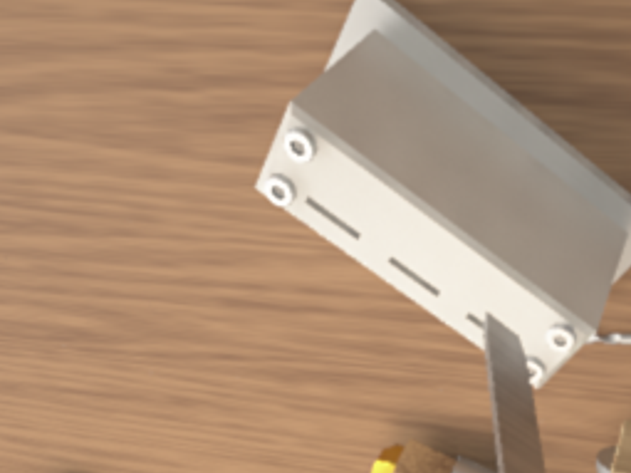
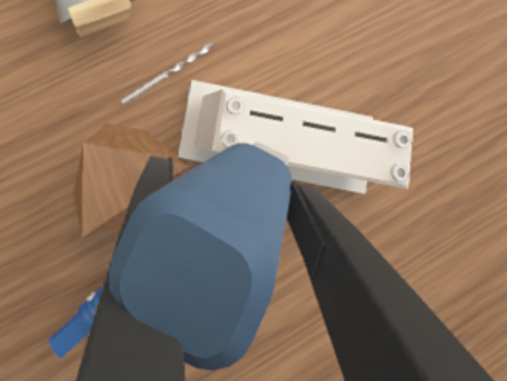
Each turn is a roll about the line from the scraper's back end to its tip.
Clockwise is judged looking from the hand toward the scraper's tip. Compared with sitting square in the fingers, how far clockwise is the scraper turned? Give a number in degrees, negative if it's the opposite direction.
13

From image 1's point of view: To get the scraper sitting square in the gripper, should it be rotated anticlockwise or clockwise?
Anticlockwise

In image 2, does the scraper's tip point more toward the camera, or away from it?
Away

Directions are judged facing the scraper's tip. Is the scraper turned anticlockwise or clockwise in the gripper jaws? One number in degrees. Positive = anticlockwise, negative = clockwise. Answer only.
13

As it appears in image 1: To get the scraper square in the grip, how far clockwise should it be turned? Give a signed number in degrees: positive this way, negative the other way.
-13
